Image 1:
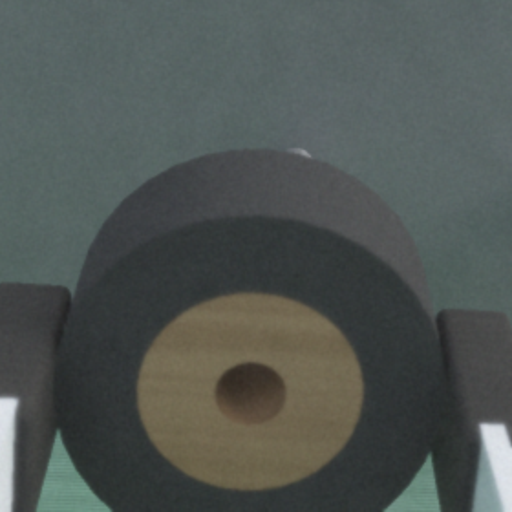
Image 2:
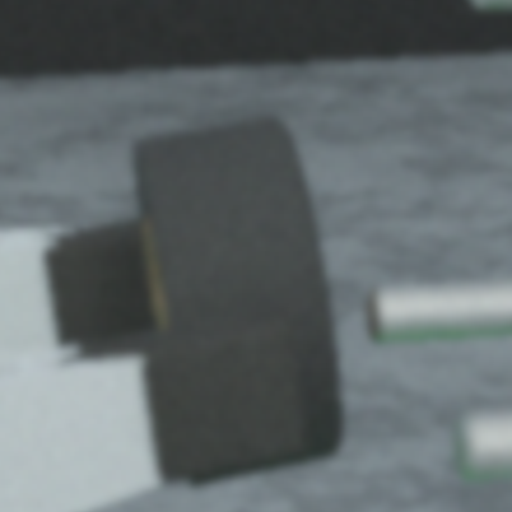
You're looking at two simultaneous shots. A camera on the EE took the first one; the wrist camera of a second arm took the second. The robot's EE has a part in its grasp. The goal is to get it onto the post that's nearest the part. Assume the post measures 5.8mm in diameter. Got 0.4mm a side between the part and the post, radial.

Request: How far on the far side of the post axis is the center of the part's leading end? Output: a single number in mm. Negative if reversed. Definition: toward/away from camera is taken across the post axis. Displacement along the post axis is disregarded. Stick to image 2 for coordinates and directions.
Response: 5.6
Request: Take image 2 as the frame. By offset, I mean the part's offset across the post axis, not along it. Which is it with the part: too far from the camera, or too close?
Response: Too far from the camera, 5.6 mm.
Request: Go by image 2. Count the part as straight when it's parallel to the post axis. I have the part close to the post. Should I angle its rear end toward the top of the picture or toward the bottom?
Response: Top
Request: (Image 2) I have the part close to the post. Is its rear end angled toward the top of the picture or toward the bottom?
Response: Bottom
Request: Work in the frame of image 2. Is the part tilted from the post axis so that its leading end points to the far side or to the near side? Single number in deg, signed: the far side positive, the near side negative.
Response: -3
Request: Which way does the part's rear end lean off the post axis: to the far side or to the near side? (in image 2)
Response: far side
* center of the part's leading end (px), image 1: (253, 307)
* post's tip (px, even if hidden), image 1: (312, 308)
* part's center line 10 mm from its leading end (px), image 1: (251, 362)
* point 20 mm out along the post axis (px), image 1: (322, 391)
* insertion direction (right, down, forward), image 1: [-0.07, -0.12, 0.99]
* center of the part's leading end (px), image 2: (309, 284)
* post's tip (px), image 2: (369, 315)
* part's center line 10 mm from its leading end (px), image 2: (212, 303)
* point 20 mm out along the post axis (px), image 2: (169, 326)
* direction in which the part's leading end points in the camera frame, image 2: [0.94, -0.15, 0.30]
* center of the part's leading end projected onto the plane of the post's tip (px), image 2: (358, 281)
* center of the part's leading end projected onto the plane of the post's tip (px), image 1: (253, 289)
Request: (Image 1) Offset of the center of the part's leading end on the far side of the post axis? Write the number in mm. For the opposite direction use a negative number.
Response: -2.7
